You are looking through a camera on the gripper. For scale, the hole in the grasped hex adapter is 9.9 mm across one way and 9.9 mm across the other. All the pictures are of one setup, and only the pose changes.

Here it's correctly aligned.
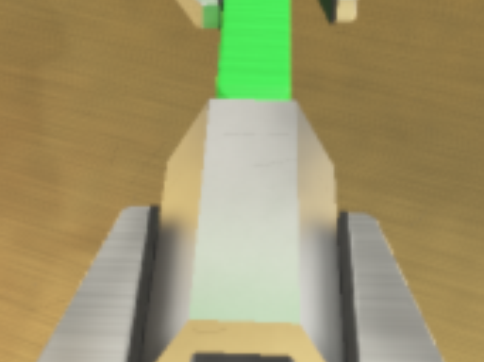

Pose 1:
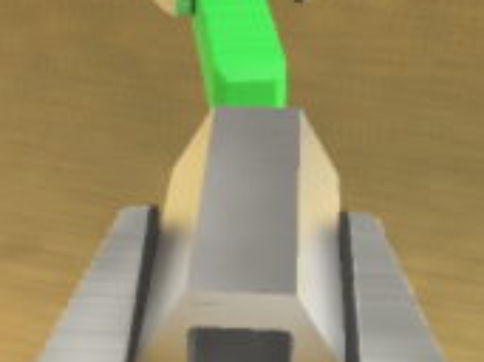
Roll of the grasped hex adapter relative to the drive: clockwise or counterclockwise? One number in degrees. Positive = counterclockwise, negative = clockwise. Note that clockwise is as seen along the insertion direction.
0

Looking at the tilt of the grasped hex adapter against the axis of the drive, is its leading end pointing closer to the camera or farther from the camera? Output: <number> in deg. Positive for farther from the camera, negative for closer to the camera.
7
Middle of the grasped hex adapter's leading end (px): x=255, y=172
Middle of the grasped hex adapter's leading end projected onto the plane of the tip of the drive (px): x=242, y=118
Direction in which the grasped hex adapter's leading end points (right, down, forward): [0.09, -0.57, 0.82]
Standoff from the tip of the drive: 13 mm

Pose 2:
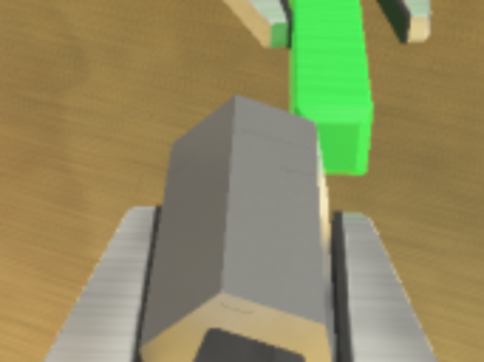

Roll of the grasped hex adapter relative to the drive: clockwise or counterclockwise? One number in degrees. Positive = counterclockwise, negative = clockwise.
-18

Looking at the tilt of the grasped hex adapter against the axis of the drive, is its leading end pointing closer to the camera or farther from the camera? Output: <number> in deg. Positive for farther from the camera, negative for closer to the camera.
2
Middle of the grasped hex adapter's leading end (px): x=250, y=168
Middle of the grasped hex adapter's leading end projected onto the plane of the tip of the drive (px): x=250, y=160
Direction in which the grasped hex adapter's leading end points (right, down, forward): [0.07, -0.59, 0.80]
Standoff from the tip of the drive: 2 mm
